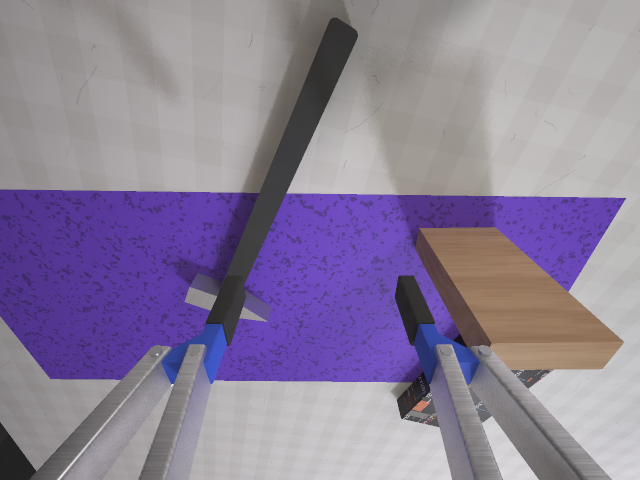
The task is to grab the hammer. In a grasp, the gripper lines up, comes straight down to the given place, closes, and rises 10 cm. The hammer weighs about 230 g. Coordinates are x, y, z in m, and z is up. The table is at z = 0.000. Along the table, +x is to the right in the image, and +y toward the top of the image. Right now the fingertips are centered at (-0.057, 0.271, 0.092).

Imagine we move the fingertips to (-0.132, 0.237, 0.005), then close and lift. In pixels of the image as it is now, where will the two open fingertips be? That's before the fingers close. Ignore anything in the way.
(188, 251) and (283, 251)

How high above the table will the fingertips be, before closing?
0.005 m

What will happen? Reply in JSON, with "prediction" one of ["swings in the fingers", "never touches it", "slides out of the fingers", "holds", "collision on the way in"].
{"prediction": "holds"}

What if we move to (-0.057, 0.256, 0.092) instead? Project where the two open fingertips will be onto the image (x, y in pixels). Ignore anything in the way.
(248, 306) and (392, 306)

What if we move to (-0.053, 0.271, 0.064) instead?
(261, 257) and (392, 257)

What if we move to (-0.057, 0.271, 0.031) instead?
(263, 232) and (377, 232)

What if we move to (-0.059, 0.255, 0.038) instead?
(262, 255) and (374, 255)
